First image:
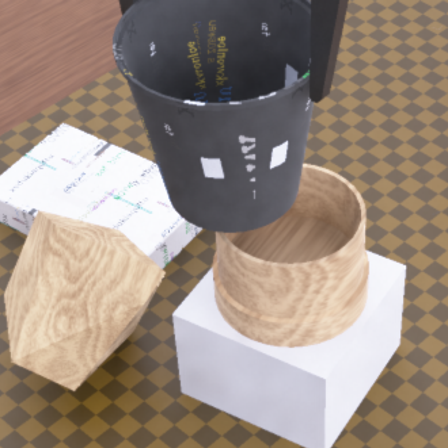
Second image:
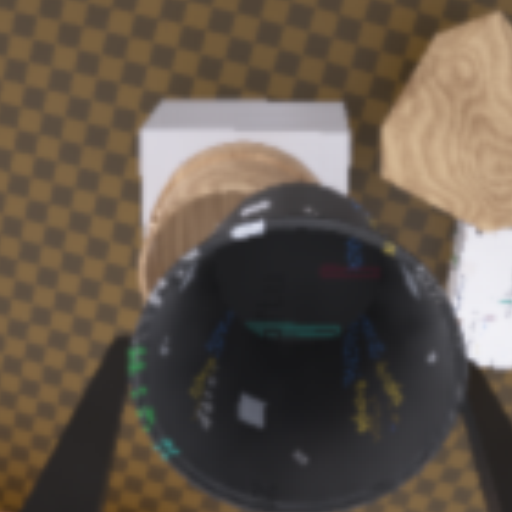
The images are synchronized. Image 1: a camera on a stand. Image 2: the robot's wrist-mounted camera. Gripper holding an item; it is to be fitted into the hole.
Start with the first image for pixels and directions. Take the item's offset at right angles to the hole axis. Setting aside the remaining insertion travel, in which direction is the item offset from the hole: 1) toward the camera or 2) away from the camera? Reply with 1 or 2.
2

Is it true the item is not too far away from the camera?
No

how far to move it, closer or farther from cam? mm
closer, 1.7 mm

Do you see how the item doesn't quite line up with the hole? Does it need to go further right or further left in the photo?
It needs to go further right.

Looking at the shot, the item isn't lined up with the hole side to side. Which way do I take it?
Right
